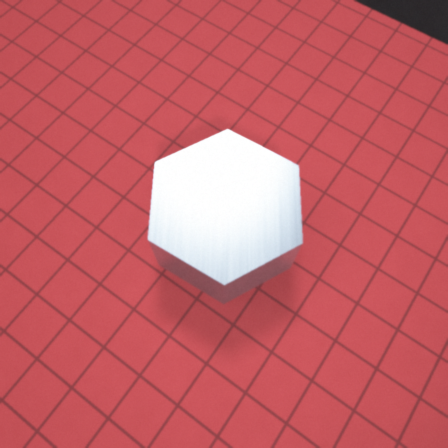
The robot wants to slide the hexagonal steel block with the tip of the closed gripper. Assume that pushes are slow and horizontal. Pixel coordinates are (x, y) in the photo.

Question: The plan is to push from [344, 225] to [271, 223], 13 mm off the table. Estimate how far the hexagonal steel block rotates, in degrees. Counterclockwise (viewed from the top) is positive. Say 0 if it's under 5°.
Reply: 0
